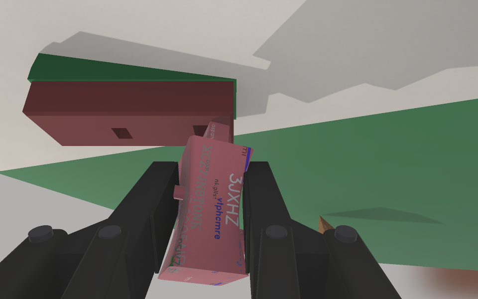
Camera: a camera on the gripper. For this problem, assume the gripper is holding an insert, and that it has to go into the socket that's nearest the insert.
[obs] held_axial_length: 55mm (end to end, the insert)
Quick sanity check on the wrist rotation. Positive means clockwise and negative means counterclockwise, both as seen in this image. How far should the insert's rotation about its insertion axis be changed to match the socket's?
-18°
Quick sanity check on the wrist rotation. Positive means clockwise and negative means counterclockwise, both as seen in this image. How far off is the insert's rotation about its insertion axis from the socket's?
18°
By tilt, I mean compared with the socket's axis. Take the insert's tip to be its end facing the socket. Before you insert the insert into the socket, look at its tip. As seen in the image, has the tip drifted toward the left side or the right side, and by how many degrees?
The right side, 4 degrees
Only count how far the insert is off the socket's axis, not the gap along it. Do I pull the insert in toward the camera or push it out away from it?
Push it out away from the camera, 4.7 mm.
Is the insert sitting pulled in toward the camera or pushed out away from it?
Pulled in toward the camera, 4.7 mm.
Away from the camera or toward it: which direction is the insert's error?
Toward the camera.
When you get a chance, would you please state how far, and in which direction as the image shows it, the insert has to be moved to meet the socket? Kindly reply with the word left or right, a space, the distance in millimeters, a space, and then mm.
left 3.8 mm
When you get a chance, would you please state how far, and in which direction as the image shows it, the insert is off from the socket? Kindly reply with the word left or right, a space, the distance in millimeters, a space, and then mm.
right 3.8 mm
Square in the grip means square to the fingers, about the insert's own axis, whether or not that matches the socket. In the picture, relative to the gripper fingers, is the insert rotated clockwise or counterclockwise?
It's rotated clockwise.
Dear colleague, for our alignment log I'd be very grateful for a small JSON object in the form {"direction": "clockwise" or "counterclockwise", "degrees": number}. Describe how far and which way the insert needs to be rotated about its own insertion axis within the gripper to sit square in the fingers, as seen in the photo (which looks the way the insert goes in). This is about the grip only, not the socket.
{"direction": "counterclockwise", "degrees": 18}
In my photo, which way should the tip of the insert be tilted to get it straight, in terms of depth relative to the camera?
Toward the camera
